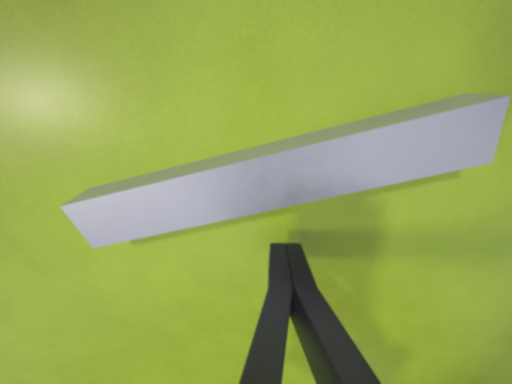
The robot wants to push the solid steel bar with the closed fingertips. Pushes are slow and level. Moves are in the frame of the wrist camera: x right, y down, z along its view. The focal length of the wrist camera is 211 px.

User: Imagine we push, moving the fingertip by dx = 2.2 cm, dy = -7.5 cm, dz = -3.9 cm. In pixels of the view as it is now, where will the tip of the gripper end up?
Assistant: (368, 61)

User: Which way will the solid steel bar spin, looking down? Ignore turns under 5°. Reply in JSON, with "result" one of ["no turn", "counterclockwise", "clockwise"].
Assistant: {"result": "counterclockwise"}
